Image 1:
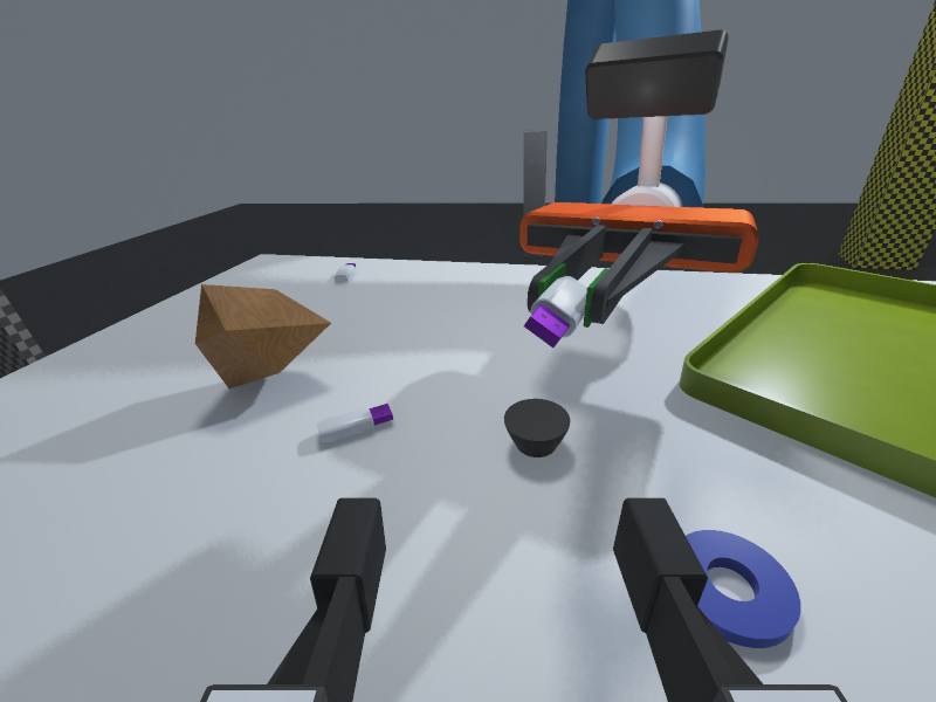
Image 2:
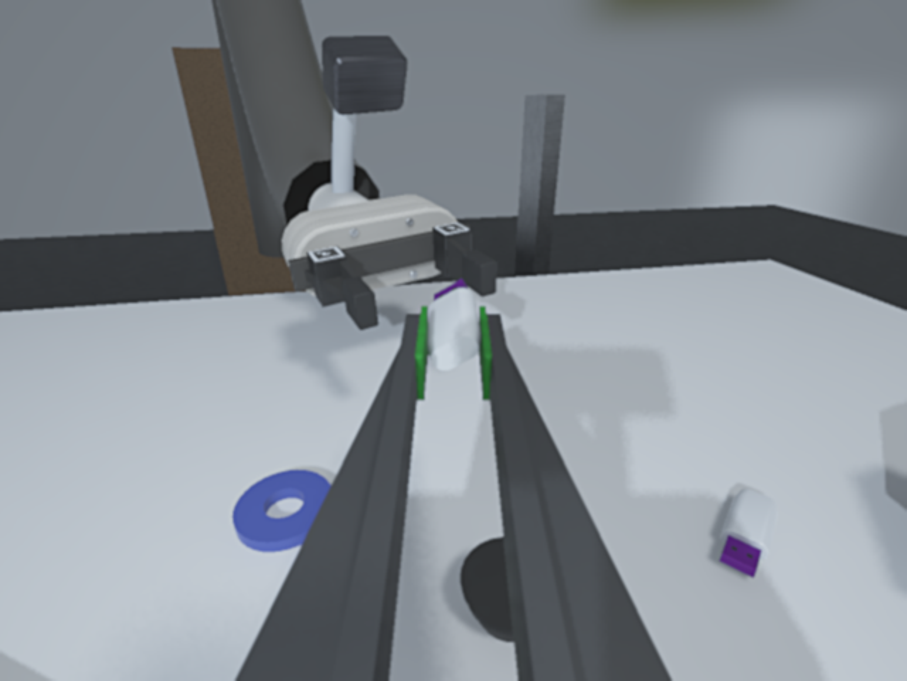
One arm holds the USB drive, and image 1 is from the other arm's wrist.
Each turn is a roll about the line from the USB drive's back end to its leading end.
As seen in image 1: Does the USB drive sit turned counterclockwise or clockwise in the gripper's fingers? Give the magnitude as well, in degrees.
Clockwise, 30°
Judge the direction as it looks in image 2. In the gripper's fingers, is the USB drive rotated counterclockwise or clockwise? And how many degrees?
Counterclockwise, 30°
